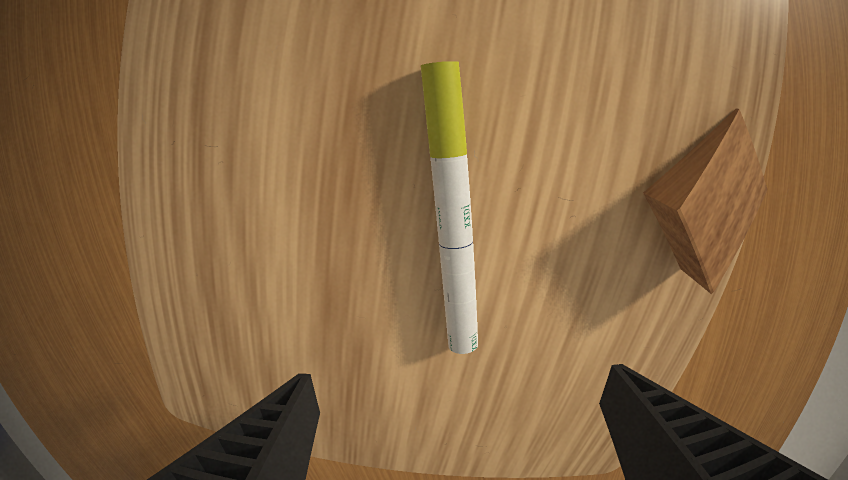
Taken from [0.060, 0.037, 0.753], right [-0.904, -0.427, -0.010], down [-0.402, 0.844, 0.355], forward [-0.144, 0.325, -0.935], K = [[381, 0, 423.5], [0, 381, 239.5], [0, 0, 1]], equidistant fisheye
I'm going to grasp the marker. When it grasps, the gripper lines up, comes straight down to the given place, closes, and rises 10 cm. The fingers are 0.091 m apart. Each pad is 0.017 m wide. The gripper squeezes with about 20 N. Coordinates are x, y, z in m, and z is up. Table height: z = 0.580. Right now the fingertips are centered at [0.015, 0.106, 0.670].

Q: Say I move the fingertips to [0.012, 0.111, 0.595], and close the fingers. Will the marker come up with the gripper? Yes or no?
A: No
